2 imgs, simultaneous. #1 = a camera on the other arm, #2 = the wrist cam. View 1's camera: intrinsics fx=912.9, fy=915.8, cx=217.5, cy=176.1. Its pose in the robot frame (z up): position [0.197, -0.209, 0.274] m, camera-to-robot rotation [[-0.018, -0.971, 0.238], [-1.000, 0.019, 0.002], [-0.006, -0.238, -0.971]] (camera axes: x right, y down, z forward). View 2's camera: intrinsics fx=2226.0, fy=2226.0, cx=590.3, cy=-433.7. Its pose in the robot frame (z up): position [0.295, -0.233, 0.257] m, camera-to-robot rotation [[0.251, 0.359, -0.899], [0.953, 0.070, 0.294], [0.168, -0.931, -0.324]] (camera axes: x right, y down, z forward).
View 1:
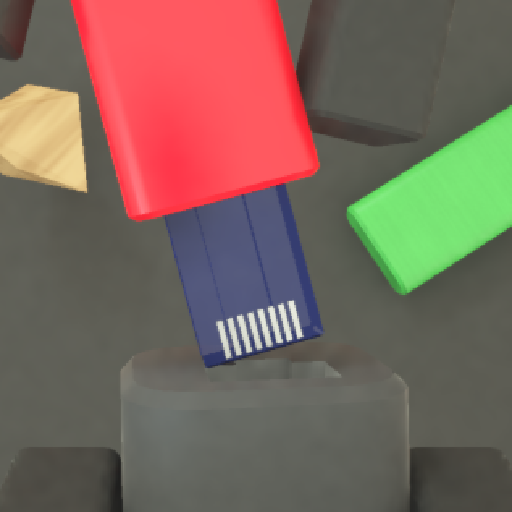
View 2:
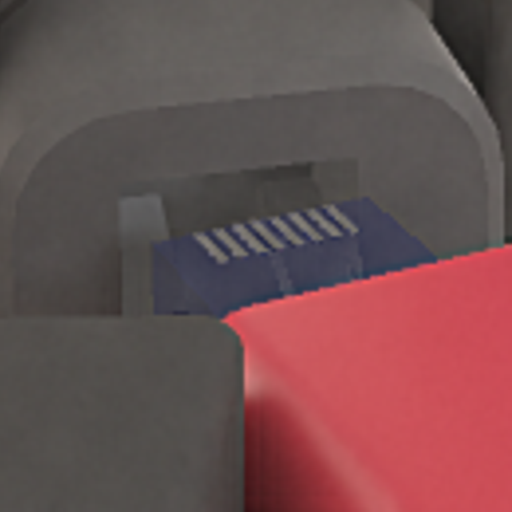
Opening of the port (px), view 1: (270, 371)
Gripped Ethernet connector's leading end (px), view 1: (260, 346)
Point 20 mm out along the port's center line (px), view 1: (266, 161)
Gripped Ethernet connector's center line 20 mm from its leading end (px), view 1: (208, 146)
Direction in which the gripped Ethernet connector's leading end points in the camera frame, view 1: [0.25, 0.97, 0.02]
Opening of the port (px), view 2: (241, 237)
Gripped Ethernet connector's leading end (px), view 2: (260, 279)
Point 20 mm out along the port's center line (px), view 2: (304, 431)
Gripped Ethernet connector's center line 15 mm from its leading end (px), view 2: (386, 409)
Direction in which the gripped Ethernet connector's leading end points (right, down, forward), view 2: [-0.50, -0.12, 0.86]
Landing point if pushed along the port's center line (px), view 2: (254, 261)
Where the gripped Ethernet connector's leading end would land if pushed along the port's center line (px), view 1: (261, 368)

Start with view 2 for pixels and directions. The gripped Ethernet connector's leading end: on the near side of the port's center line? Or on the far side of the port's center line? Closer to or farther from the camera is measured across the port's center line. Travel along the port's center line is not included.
Far side

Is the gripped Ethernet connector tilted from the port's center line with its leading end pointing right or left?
Left

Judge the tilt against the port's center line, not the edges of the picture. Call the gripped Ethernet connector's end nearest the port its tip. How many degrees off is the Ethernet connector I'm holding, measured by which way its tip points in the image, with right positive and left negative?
-13.3°

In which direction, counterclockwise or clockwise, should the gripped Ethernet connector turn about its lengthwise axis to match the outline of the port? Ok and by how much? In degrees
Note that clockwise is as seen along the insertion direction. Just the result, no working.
0.7° counterclockwise

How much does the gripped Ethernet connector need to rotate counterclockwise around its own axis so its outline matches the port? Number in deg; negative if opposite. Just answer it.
0.7

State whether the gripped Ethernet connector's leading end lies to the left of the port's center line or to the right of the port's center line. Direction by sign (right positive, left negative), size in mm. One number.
0.3
